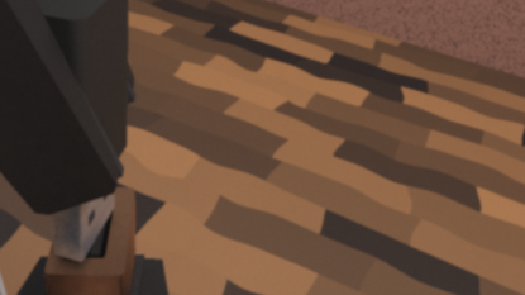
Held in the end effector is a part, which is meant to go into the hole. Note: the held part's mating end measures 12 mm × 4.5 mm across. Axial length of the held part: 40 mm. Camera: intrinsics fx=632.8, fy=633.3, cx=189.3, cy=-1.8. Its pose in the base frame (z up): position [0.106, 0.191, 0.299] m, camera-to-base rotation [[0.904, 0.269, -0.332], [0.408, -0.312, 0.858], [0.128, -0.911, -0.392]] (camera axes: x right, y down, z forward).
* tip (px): [86, 229]
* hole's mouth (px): [93, 226]
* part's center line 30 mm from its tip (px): [81, 58]
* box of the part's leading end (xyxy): [53, 199, 115, 263]
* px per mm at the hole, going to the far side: 4.6
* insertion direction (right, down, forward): [-0.02, 0.92, 0.38]
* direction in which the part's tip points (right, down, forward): [-0.05, 0.90, 0.42]
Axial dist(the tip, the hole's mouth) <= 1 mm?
yes
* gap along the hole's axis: 0.001 m
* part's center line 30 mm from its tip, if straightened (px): [77, 53]
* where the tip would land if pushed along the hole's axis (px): [86, 233]
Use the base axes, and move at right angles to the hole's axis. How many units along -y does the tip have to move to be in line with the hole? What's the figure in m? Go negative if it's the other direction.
-0.002
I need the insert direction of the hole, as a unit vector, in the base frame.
[0.10, 0.03, -0.99]
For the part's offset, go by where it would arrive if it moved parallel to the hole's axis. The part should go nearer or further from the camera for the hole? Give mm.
Further, 1 mm.
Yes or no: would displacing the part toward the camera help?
No
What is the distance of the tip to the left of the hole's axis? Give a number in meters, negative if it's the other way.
0.001
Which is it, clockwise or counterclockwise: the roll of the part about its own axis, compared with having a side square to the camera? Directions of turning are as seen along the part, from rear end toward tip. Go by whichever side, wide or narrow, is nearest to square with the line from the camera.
clockwise
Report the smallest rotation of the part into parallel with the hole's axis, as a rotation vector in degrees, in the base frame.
[-2, -2, 0]
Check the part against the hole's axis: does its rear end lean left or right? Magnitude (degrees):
right, 1 deg
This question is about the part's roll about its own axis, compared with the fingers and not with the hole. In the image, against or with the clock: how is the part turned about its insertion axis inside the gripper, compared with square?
with the clock
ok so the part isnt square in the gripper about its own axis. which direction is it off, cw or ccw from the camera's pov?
cw
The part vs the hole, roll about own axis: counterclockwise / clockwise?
clockwise
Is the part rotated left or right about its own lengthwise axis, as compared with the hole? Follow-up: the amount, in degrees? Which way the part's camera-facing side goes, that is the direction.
left, 17 deg
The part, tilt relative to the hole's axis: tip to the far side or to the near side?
far side
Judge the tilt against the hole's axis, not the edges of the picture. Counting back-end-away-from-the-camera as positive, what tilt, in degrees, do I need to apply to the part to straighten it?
3 degrees
